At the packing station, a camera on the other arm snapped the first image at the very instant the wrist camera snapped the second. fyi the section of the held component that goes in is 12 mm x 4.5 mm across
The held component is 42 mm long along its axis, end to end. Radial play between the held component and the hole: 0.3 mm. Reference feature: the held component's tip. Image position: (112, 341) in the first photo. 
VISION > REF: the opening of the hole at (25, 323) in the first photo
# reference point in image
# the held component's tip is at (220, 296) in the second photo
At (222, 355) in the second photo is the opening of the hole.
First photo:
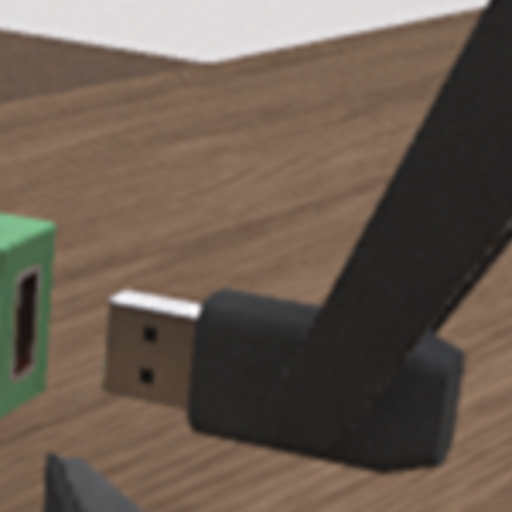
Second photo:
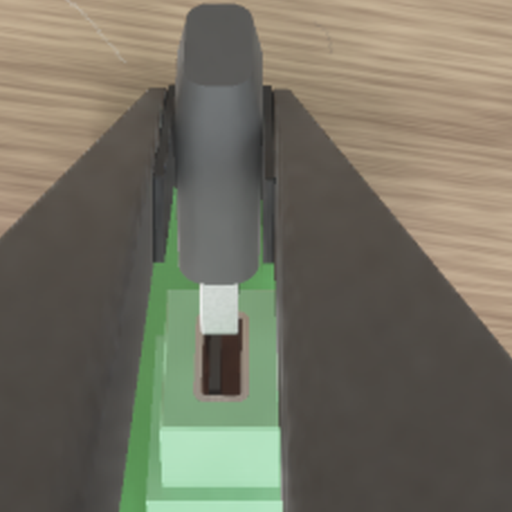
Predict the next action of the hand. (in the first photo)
It's lined up and straight, so push it straight in.
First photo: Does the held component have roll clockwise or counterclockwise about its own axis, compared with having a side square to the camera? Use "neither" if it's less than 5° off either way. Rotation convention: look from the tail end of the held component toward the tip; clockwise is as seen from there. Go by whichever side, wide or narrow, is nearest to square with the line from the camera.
Counterclockwise
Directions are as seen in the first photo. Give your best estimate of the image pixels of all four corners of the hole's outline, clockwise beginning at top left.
(19, 279), (37, 270), (31, 366), (13, 376)
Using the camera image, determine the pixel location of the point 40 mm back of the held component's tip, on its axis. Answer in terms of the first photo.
(436, 406)
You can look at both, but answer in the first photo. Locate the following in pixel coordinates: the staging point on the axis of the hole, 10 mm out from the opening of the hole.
(98, 338)
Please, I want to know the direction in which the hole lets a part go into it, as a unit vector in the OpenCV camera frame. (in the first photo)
[-0.86, -0.22, 0.46]
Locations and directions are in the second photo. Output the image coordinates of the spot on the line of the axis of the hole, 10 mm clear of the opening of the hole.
(221, 306)
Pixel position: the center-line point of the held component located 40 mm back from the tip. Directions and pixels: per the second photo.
(218, 54)
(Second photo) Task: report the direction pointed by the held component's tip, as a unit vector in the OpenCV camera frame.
[-0.02, 0.72, 0.69]
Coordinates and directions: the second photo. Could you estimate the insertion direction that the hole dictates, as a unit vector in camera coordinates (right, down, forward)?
[-0.02, 0.72, 0.69]
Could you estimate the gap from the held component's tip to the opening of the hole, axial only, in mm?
11.8 mm
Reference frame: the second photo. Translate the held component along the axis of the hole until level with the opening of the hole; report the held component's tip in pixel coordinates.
(220, 354)
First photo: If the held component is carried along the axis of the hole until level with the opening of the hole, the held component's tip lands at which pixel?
(26, 324)
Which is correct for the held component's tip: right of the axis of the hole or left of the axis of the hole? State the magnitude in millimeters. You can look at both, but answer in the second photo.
Left, 0.2 mm
